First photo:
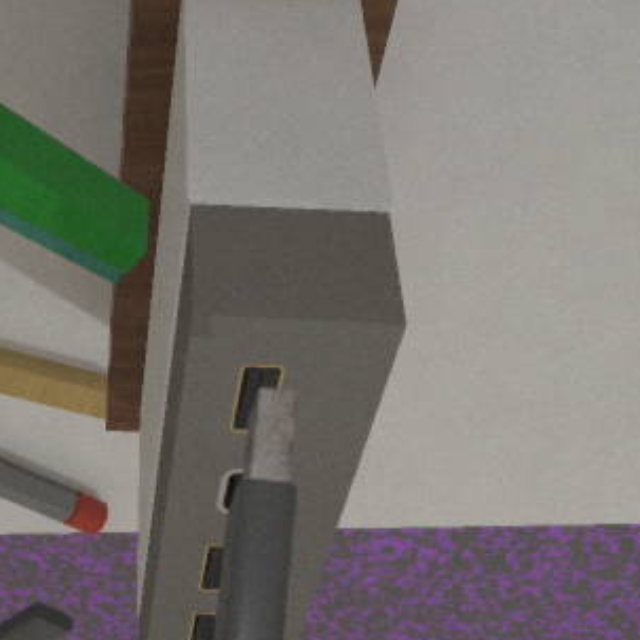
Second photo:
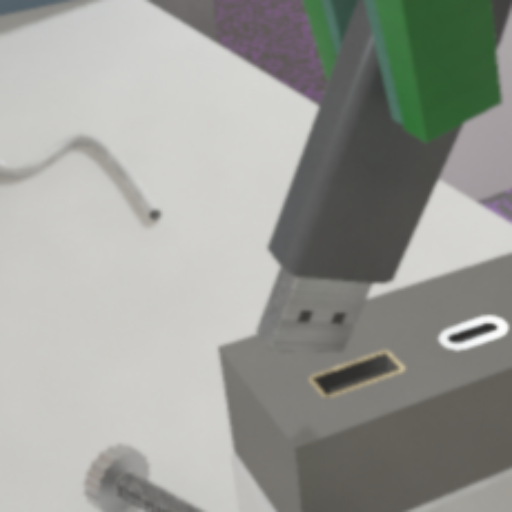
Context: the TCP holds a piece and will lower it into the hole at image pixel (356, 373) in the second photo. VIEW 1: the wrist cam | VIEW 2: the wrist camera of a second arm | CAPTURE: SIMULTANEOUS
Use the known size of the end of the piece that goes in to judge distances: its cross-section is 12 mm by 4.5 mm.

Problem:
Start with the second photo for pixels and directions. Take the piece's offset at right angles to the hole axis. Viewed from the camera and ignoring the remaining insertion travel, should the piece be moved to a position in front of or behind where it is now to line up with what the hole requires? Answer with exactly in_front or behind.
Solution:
behind

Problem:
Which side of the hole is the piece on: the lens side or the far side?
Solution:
the lens side

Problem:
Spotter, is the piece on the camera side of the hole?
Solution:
Yes

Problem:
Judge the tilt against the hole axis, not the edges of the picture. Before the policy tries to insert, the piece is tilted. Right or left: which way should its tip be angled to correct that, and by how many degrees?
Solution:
Right, 23 degrees

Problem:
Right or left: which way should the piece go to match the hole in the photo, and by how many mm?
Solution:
Right, 7.7 mm

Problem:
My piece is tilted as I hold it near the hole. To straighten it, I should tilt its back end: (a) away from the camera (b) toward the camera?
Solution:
b

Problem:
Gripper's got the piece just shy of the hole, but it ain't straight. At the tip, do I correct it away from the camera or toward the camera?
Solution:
Away

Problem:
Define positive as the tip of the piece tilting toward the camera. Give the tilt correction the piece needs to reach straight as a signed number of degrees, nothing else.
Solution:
-6
